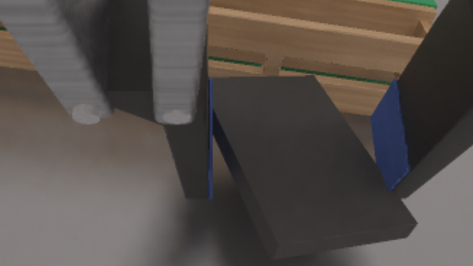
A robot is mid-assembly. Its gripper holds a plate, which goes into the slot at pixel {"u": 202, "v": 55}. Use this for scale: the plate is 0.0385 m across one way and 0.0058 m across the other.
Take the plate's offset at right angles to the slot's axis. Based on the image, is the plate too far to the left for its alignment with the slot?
No
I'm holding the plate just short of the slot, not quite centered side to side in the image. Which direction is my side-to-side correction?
Leftward.
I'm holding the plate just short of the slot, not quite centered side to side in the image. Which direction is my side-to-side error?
Rightward.
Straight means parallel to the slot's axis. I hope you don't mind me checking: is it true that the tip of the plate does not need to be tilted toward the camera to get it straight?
Yes
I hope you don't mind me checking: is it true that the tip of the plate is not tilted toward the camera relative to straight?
No
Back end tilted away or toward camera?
away
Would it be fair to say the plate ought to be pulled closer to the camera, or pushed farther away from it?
pulled
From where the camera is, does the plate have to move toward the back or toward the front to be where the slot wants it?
front
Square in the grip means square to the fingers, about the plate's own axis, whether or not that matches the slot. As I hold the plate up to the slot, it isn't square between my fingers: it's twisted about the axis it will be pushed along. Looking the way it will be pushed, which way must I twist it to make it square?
Counterclockwise
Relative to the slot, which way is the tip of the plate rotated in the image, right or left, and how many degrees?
Left, 18 degrees
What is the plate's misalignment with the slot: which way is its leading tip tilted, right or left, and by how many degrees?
Left, 18 degrees
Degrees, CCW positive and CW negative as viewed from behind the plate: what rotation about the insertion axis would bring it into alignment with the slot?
3°
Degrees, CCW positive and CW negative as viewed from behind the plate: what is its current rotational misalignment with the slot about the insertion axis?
-3°
